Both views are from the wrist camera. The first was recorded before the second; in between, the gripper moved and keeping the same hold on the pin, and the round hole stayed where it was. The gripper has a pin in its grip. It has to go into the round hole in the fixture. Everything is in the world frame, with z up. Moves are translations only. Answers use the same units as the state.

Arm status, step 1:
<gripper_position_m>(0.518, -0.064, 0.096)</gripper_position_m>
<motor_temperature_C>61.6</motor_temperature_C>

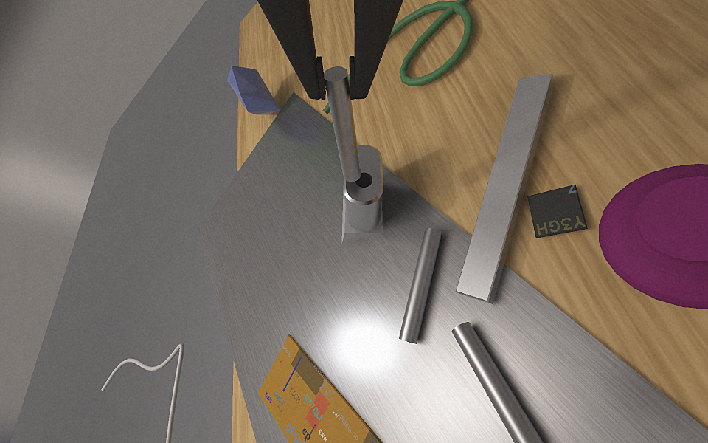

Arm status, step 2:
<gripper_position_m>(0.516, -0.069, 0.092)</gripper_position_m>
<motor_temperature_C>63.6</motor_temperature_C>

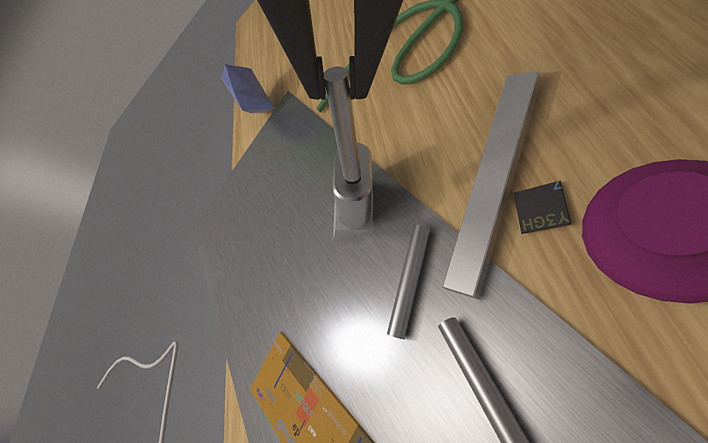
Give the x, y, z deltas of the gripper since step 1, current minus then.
(-0.002, -0.005, -0.004)
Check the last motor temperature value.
63.6 C
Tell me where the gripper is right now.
(0.516, -0.069, 0.092)
